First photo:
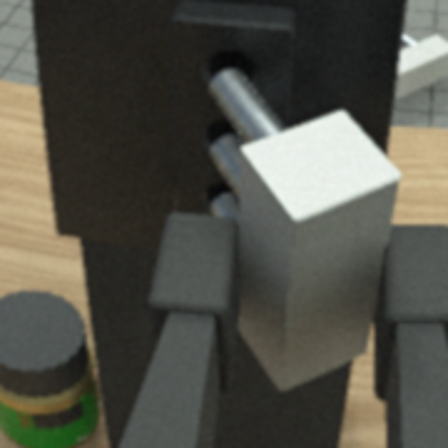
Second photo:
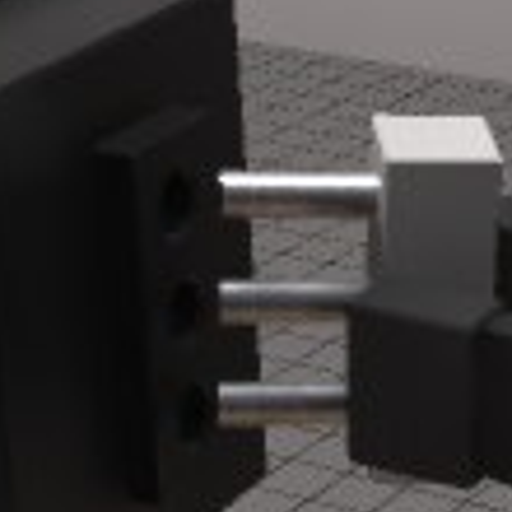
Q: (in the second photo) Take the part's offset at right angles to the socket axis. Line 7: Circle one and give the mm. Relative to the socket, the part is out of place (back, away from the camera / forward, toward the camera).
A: Forward, toward the camera, 0.8 mm

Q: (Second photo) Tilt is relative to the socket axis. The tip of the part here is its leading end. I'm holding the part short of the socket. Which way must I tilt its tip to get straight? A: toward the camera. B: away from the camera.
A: B

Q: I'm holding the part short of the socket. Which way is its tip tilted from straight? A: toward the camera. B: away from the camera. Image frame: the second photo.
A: A

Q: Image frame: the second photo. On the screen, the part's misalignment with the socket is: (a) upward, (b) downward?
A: (a) upward

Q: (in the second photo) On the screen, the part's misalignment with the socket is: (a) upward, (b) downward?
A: (a) upward

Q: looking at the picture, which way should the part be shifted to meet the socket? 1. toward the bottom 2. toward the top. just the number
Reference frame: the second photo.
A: 1

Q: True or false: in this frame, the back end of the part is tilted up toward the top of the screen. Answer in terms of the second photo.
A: True
